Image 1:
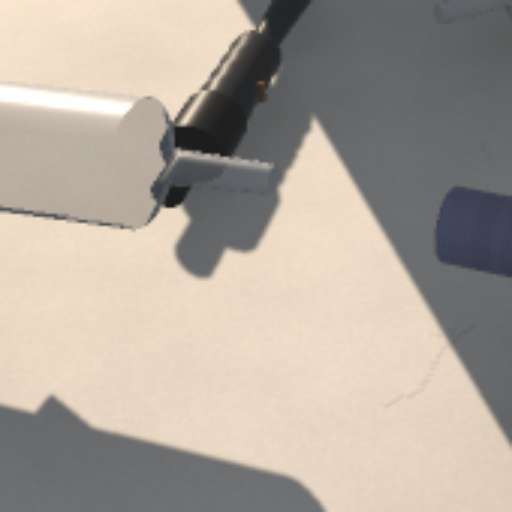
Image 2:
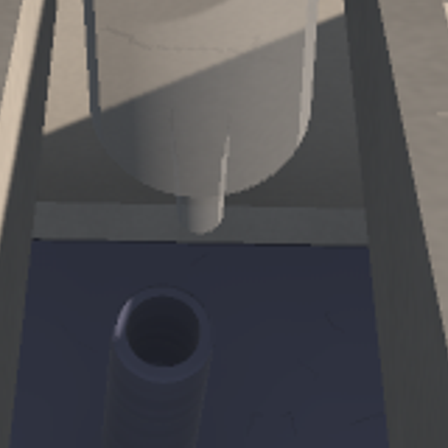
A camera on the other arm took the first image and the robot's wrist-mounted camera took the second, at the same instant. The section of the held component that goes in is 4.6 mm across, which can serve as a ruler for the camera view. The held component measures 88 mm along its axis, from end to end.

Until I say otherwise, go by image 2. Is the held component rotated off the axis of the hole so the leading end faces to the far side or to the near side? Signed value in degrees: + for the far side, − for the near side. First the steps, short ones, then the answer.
Leading end at (199, 212)
20 mm back along its center line: (200, 77)
If it were straight, that would be at (218, 86)
The difference has a component of 6.3 px to the far side
At about 12.07 px/mm, that's 6.3 / 12.07 = 0.5 mm
Its tail end leans asin(0.5 / 20) = 1° that way, so its leading end points to the near side
Answer: -1
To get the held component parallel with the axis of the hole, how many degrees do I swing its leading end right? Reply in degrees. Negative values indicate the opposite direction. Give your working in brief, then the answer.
Leading end at (199, 212)
20 mm back along its center line: (200, 77)
If it were straight, that would be at (218, 86)
The difference has a component of 19.4 px left
At about 13.7 px/mm, that's 19.4 / 13.7 = 1.4 mm
Its tail end leans asin(1.4 / 20) = 4° that way, so its leading end points right
Answer: -4
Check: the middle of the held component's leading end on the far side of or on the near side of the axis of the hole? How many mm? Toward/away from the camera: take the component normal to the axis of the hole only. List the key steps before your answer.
Image 2: leading end at (199, 212), hole at (163, 331)
Image 1: leading end at (273, 179), hole at (446, 223)
Let g be the gap along the axis, d the offset away from image 2's camera, and s the offset to the right in image 2
s ≈ 1.6 mm
In image 2 it looks 9.4 mm out along the axis: 0.41 g + 0.91 d - 0.01 s = 9.4
In image 1 it looks 21.4 mm out along the axis: 0.96 g - 0.2 d - 0.18 s = 21.4
Solving: g = 22.6 mm, d = 0.2 mm
Answer: Far side, 0.2 mm
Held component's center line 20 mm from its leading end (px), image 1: (123, 161)
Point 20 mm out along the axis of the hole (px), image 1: (287, 191)
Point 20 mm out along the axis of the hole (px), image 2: (177, 226)
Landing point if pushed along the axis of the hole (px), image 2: (182, 331)
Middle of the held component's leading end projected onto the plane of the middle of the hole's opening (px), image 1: (451, 215)
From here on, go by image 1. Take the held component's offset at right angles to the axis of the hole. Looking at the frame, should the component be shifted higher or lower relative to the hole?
Lower
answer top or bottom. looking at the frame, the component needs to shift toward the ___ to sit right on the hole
bottom
